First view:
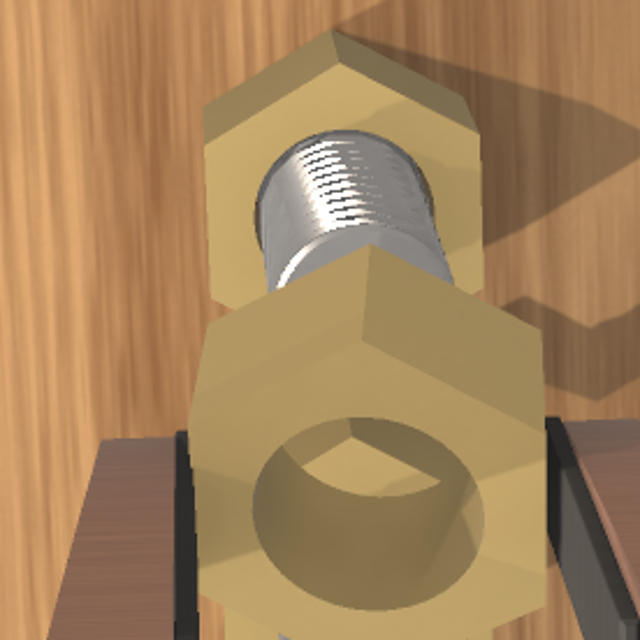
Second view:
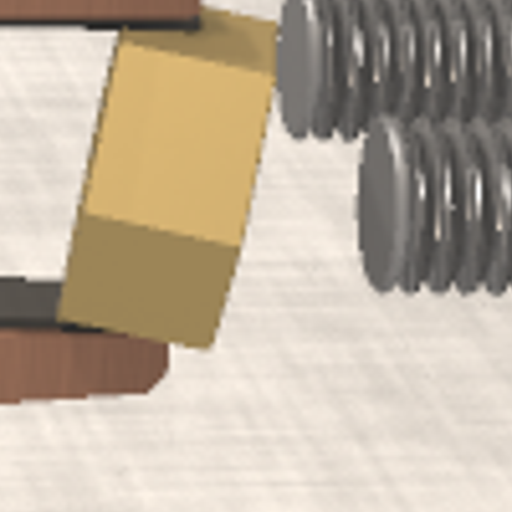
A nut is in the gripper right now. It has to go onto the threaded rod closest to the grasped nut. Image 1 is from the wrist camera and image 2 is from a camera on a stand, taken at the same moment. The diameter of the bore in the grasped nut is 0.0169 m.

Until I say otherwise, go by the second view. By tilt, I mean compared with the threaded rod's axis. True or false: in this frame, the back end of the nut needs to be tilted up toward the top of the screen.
False
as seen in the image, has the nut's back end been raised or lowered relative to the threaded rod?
it's been raised.
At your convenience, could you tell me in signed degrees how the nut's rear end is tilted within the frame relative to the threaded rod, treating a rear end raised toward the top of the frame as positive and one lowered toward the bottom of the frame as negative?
+11°
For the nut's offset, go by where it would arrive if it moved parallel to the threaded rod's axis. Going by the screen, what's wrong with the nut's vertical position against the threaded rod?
It's high
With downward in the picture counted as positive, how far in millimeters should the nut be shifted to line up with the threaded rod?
+1 mm
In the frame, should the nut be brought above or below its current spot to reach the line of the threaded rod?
Below
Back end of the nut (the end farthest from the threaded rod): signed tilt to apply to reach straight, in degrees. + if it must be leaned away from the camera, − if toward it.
-8°
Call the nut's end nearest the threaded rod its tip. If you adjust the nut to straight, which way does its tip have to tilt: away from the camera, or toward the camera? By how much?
Away from the camera, 8 degrees
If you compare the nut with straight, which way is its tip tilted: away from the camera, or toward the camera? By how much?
Toward the camera, 8 degrees
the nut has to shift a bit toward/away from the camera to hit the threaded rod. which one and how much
toward, 3 mm
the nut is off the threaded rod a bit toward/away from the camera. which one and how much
away, 3 mm
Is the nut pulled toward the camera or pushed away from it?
pushed
